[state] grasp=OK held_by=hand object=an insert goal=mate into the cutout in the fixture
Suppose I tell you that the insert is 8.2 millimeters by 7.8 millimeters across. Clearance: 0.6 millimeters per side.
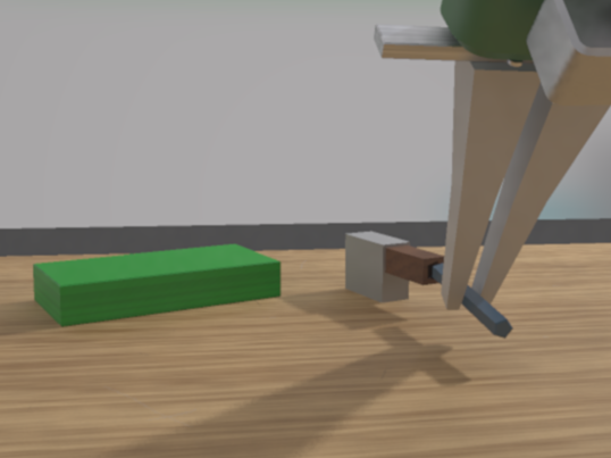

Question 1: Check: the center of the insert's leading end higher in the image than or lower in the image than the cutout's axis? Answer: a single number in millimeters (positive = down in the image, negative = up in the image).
-0.6
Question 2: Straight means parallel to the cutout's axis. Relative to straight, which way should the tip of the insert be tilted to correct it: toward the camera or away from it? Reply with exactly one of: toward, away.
toward
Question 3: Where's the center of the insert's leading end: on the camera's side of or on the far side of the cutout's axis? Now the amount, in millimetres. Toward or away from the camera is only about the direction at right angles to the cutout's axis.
1.0 mm to the camera's side
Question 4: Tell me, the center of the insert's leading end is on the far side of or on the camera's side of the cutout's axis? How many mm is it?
1.0 mm to the camera's side
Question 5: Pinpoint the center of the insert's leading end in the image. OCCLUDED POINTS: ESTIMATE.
(439, 271)
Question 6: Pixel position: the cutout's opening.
(434, 270)
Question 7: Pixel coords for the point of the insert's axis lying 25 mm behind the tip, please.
(456, 287)
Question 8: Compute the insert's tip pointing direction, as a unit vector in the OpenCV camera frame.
[-0.22, -0.21, 0.95]
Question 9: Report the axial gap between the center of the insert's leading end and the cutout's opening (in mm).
4.6
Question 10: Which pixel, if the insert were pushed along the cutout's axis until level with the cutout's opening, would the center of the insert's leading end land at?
(433, 269)
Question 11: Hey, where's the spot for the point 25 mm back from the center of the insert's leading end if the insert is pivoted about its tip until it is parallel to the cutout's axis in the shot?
(472, 281)
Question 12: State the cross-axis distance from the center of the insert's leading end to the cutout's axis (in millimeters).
1.1
